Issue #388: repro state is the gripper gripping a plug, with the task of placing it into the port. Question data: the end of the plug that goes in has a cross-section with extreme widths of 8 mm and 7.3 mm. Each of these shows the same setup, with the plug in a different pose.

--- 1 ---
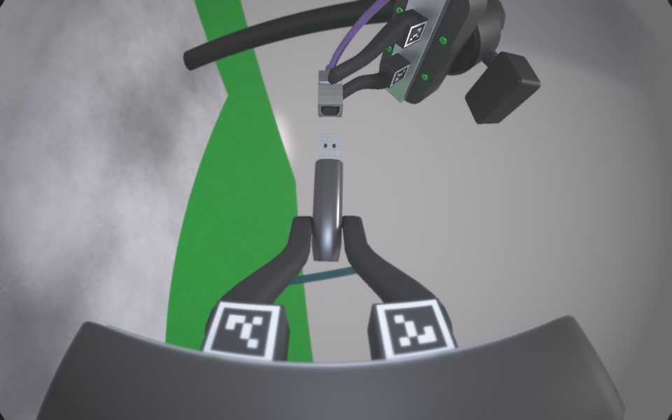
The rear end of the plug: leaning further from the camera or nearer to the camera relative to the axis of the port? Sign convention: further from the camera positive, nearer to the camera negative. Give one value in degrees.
0
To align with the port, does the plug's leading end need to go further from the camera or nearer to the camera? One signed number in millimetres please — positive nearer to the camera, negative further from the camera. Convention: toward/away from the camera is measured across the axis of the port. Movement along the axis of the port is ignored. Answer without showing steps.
-5.5
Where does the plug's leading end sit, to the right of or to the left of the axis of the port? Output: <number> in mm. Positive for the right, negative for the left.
-0.1
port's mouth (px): [330, 110]
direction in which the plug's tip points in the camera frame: [0.02, -0.98, 0.20]

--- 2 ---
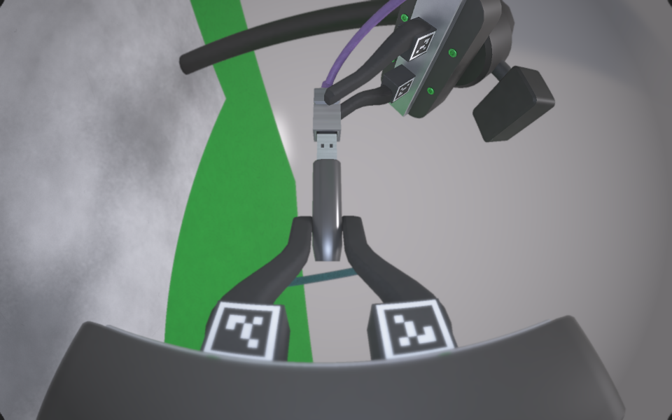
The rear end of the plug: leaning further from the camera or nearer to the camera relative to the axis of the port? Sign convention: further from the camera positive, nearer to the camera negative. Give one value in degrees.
0
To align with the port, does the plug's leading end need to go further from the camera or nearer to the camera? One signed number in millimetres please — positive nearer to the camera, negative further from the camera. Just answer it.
0.0
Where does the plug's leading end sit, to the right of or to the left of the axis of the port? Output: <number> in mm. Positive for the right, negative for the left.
0.0
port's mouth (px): [326, 135]
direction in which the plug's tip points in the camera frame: [-0.01, -0.98, 0.20]

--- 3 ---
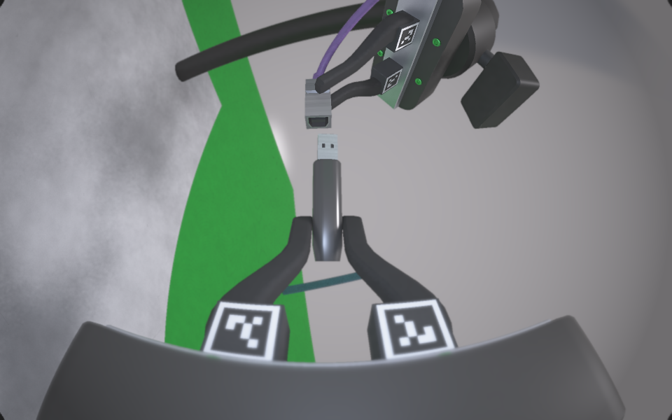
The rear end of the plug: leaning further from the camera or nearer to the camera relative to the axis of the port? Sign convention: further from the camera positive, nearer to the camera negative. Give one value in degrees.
2
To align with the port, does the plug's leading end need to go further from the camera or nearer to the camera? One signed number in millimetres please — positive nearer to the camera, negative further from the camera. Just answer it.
-1.7
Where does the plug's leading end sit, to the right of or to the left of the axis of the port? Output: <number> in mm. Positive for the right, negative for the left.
3.5
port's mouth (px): [318, 122]
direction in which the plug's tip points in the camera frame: [-0.01, -0.98, 0.20]

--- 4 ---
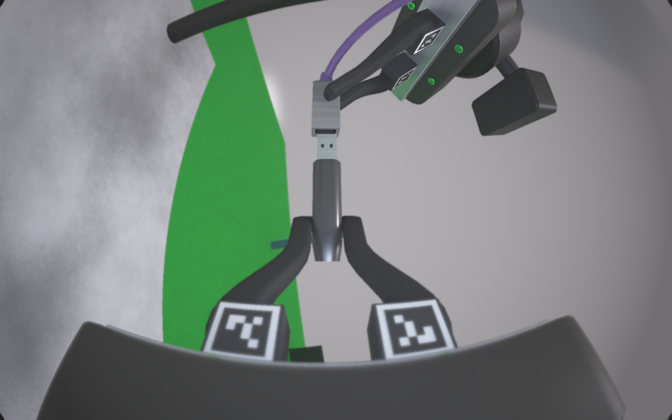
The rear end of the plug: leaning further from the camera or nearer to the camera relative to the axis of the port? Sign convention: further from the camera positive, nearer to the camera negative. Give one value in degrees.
-9
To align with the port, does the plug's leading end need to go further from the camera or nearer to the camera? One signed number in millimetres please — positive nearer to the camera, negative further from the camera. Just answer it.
1.5
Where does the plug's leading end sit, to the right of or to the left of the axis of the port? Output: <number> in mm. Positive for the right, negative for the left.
0.7
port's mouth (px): [325, 132]
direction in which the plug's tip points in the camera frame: [-0.01, -0.98, 0.20]
